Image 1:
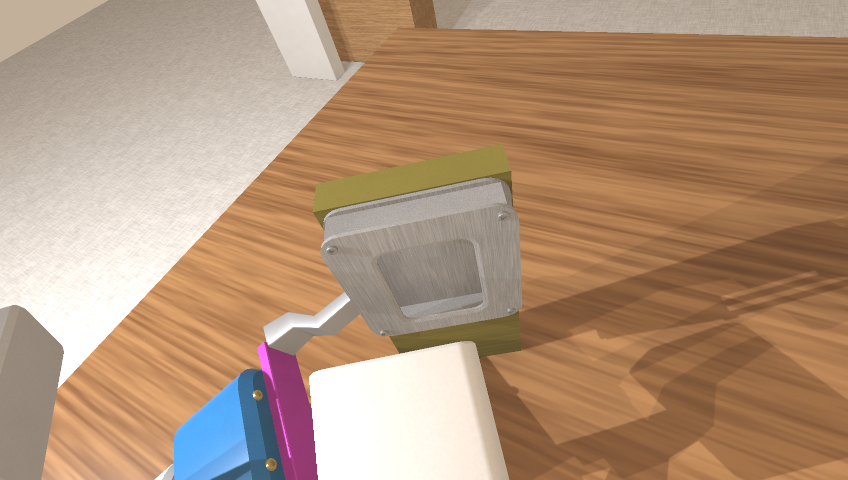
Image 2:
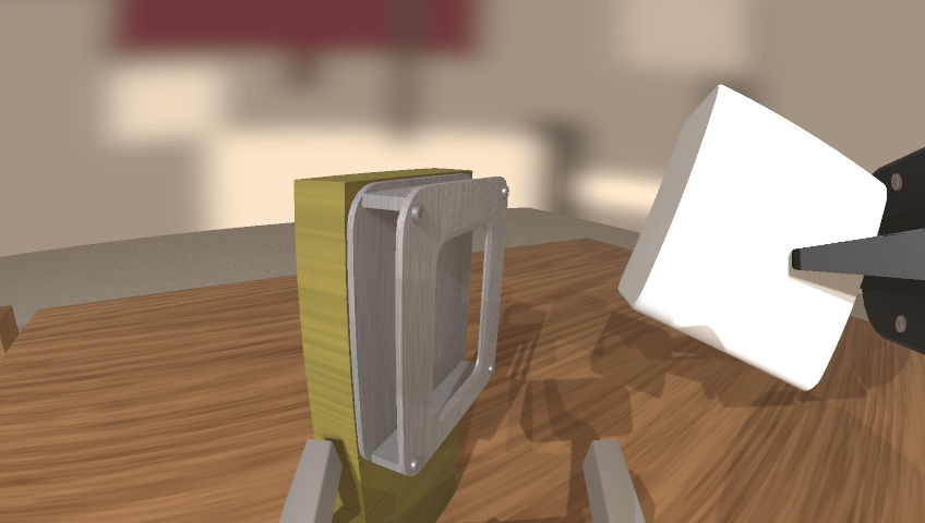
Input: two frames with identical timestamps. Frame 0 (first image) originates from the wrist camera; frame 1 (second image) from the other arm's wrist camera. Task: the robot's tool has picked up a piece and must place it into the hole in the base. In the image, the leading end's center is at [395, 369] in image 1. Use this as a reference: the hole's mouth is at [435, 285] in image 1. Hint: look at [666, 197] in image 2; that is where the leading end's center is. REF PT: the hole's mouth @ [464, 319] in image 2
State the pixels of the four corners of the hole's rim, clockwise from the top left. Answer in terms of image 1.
[373, 257], [472, 238], [485, 308], [406, 322]

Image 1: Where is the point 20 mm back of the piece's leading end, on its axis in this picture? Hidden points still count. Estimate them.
[409, 452]

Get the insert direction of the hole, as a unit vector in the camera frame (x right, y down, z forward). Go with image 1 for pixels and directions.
[-0.08, -0.77, 0.64]

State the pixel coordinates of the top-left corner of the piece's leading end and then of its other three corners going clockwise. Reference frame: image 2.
[721, 80], [634, 307], [616, 288], [683, 123]

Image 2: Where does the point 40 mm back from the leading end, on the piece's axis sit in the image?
[799, 268]

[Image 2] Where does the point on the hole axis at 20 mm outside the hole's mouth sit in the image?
[528, 332]

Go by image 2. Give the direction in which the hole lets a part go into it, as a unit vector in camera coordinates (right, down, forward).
[-0.92, -0.15, 0.36]

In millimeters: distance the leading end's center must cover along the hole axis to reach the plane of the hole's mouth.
52 mm

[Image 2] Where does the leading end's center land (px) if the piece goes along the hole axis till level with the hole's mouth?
[461, 175]

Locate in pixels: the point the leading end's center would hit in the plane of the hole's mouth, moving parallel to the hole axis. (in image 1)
[389, 223]

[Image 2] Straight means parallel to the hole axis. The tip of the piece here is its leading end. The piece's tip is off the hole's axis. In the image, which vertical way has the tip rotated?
Up

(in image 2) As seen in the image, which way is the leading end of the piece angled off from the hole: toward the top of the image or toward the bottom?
top

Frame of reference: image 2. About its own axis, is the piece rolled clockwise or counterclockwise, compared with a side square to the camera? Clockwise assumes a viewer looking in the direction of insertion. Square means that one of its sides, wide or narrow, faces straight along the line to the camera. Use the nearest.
Clockwise

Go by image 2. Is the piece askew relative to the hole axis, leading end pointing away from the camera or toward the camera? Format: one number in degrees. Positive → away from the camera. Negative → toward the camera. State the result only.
-8

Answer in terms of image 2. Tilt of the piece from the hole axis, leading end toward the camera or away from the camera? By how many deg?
Toward, 8°

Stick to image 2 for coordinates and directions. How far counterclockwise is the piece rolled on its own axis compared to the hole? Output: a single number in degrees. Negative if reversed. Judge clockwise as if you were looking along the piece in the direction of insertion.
-12

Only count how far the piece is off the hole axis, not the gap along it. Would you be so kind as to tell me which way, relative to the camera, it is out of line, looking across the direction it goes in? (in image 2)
Toward the camera

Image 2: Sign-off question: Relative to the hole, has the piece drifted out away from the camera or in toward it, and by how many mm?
In toward the camera, 19 mm

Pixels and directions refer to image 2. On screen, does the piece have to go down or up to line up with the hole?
Down

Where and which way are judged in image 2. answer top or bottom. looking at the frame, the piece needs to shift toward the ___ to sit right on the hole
bottom
